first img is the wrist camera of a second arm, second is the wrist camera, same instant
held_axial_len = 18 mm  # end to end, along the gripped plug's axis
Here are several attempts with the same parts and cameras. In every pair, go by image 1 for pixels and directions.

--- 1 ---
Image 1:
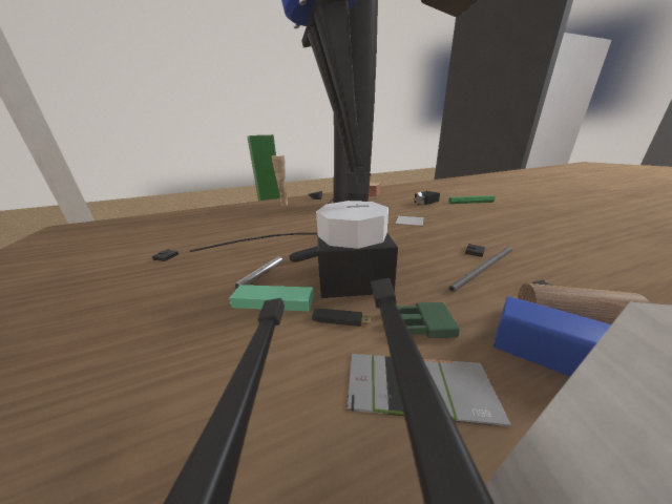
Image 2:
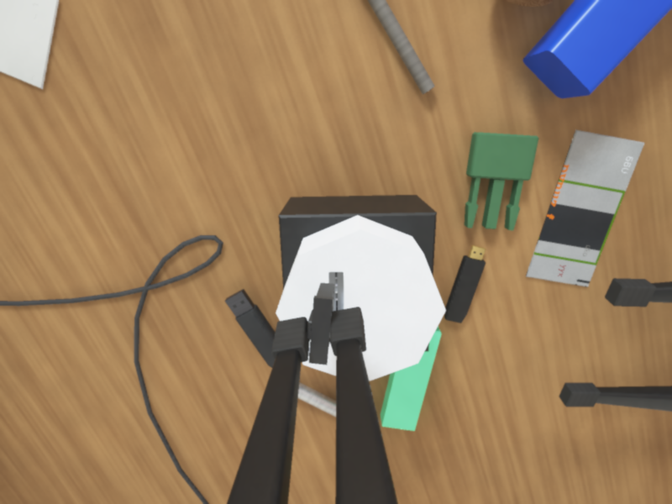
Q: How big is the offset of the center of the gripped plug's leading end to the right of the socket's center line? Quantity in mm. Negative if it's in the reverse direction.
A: -0.5
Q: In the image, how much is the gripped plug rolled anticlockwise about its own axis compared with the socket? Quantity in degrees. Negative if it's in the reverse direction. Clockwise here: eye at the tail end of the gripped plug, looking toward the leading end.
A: -6
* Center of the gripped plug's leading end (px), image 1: (357, 193)

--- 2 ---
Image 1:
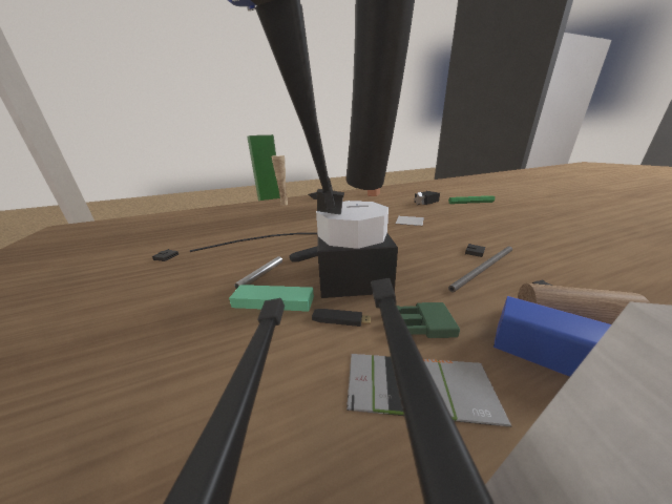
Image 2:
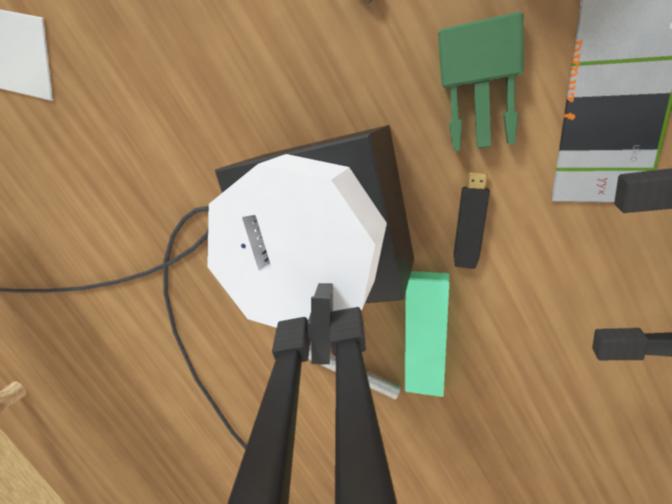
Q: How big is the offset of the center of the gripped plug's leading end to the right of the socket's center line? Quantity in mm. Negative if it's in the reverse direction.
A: -25.9
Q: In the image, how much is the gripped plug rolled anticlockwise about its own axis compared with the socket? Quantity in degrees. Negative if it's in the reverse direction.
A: -13
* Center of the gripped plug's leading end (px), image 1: (329, 211)

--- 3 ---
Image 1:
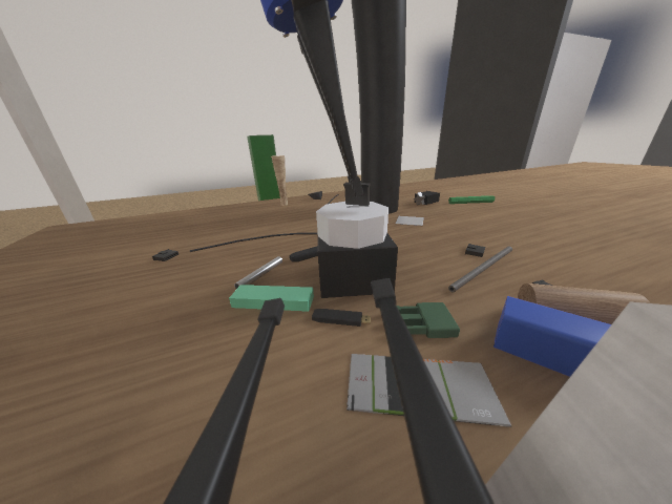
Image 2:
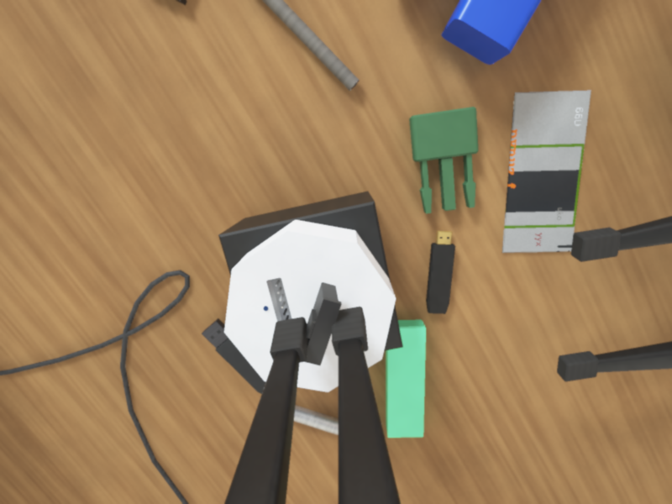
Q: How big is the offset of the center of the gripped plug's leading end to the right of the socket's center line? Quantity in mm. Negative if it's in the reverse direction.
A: -0.3
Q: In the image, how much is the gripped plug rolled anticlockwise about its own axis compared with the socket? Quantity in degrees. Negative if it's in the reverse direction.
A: -30
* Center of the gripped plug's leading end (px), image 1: (357, 204)

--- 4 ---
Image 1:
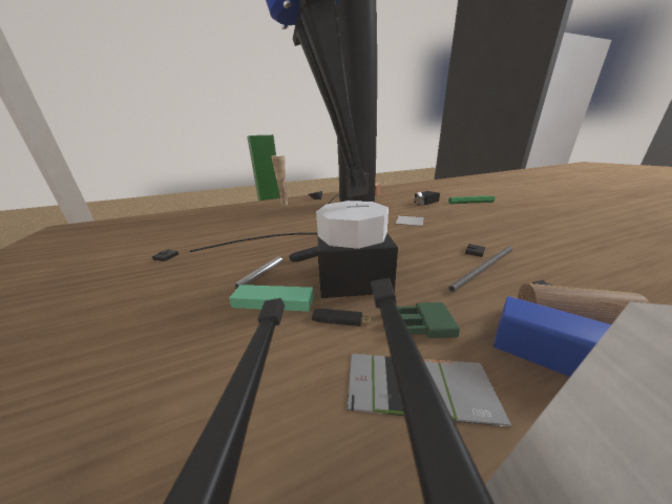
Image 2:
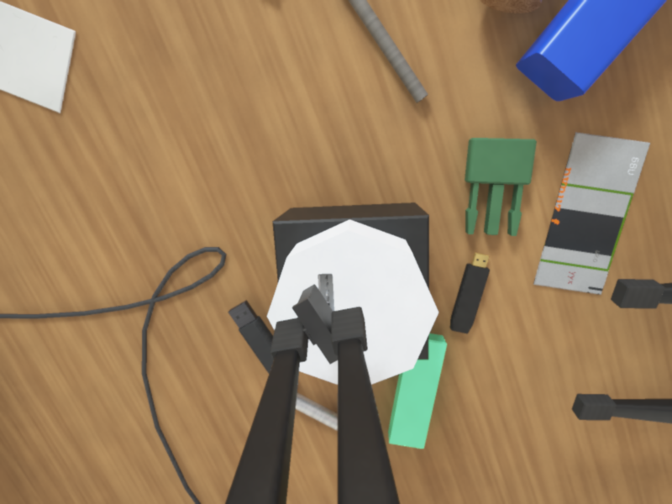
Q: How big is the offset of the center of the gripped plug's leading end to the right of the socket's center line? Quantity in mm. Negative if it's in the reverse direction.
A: -0.1
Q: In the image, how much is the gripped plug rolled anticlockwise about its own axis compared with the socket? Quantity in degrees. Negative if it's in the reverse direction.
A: 29
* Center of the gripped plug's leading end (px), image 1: (357, 194)
